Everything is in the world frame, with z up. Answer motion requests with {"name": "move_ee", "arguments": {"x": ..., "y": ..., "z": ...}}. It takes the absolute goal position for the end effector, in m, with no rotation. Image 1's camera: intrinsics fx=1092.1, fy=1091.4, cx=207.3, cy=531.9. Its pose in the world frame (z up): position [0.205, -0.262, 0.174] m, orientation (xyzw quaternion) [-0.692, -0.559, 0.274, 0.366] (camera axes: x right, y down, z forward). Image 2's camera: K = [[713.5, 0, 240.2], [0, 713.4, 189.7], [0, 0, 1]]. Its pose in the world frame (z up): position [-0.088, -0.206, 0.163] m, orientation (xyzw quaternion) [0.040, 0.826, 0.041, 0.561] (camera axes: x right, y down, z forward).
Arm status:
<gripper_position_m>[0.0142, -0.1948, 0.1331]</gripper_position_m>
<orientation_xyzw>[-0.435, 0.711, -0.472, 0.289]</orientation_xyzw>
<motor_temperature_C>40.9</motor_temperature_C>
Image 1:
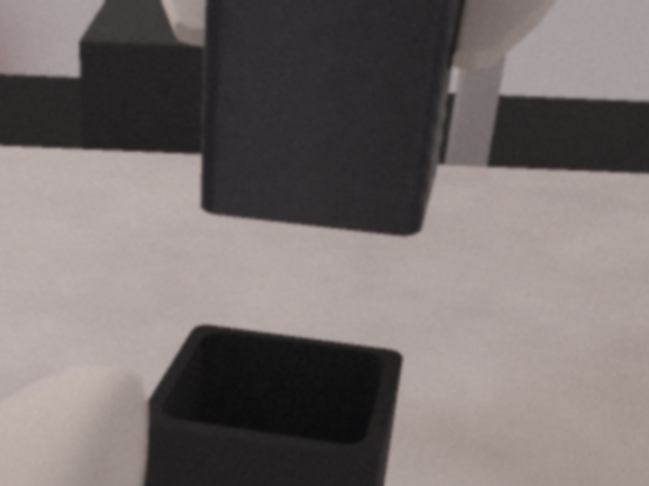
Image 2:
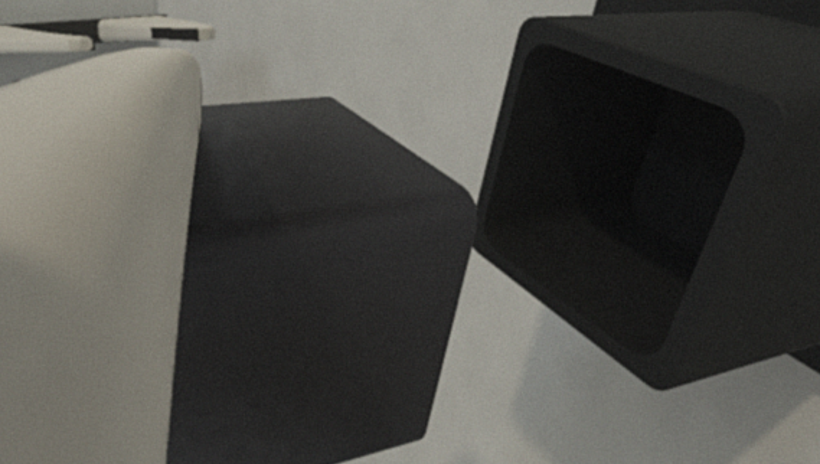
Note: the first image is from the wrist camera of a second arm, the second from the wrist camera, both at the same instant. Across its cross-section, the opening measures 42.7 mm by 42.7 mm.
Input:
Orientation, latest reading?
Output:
[-0.435, 0.711, -0.472, 0.289]
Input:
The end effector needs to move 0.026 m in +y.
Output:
{"name": "move_ee", "arguments": {"x": 0.0142, "y": -0.1688, "z": 0.1331}}
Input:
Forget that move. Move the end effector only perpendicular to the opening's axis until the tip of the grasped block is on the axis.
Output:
{"name": "move_ee", "arguments": {"x": 0.0115, "y": -0.2001, "z": 0.1331}}
